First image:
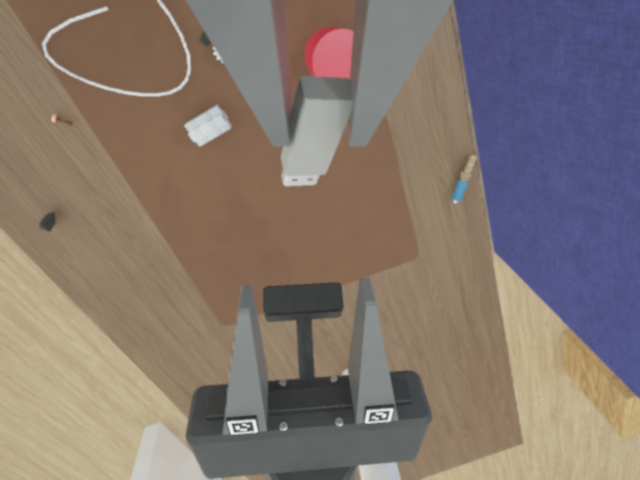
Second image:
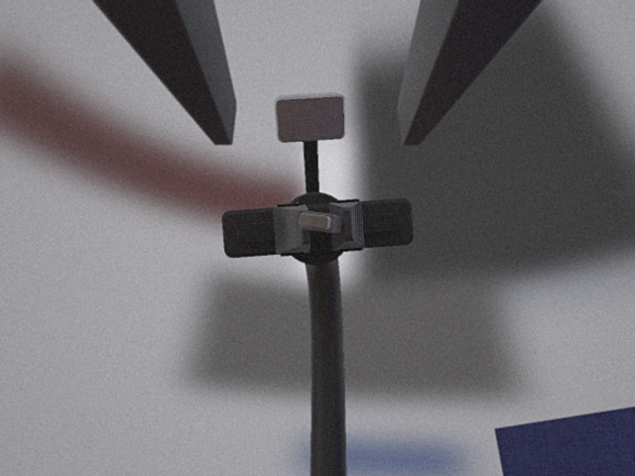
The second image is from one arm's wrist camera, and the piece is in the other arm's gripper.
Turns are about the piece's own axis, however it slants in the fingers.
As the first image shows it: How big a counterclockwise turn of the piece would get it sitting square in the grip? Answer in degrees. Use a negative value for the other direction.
-12
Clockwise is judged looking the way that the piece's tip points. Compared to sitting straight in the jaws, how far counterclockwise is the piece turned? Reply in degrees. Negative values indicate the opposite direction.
12
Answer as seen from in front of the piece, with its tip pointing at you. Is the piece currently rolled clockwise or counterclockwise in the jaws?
clockwise
